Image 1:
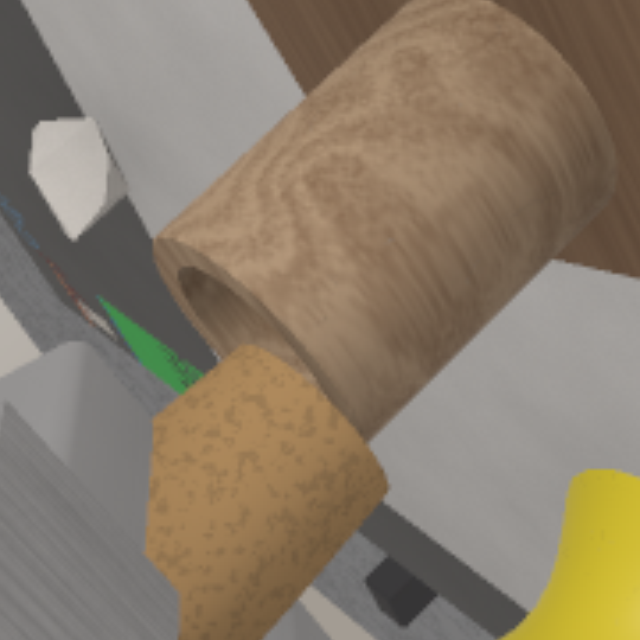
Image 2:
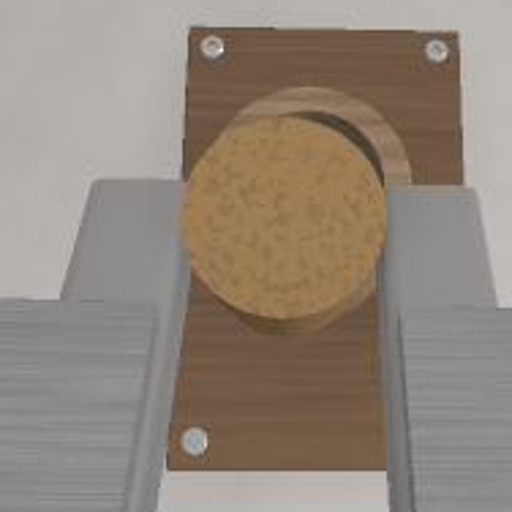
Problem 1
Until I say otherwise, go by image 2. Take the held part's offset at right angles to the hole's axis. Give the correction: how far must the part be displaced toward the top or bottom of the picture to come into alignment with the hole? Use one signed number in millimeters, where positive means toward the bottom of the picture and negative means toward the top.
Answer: -15 mm

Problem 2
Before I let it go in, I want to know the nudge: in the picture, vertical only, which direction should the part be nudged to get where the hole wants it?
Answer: Up

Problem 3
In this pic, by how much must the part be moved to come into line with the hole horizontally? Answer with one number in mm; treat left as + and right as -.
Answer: -3 mm

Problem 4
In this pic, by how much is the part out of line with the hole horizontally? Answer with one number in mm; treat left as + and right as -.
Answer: +3 mm
